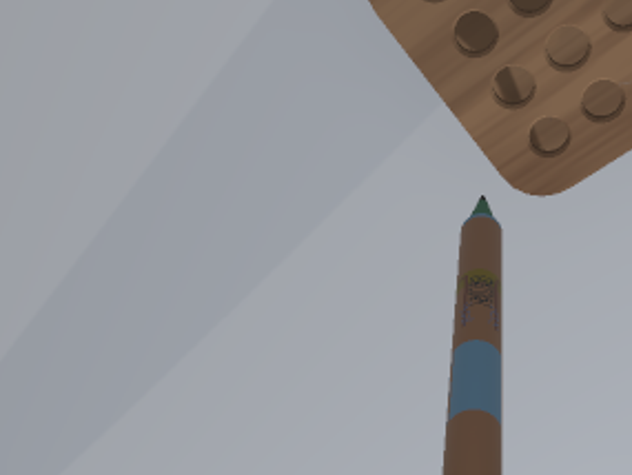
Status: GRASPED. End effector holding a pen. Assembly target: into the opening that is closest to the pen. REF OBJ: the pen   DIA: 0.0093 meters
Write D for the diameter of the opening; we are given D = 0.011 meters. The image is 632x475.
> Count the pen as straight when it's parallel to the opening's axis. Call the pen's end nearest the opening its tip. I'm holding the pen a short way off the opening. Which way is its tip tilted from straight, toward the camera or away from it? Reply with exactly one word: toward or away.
away
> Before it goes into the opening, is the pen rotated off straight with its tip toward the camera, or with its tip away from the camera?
It's rotated with its tip away from the camera.
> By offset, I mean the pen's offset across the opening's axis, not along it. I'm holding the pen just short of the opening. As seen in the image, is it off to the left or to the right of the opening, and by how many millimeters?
To the left, 5.6 mm
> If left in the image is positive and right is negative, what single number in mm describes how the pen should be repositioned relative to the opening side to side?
-5.6 mm
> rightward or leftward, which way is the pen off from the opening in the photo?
leftward
